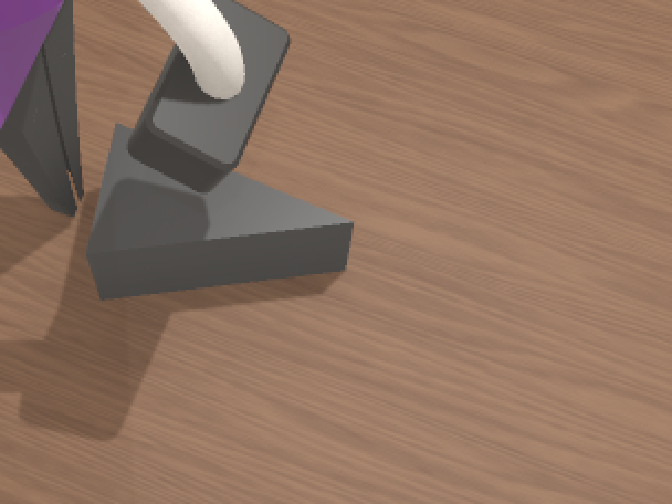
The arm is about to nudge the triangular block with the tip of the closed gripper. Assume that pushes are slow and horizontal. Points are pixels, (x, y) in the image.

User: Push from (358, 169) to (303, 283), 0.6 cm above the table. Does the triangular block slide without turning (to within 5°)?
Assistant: No
